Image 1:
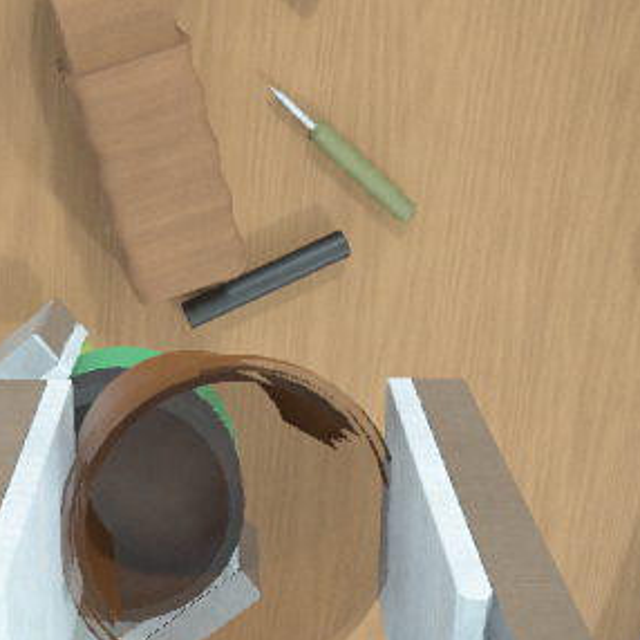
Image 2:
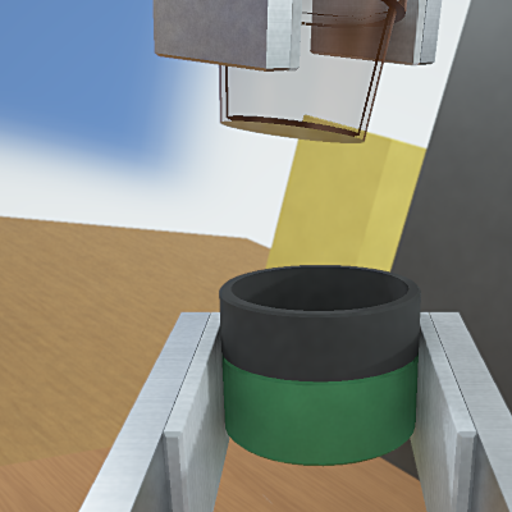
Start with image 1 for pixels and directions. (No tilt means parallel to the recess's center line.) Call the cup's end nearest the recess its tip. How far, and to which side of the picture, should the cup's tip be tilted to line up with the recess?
11° to the right

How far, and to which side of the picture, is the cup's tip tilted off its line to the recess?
11° to the left

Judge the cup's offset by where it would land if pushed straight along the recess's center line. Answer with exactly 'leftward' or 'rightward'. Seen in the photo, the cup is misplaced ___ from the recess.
rightward

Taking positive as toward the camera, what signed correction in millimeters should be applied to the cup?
-13 mm

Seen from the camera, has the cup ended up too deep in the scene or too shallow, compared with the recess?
Too shallow
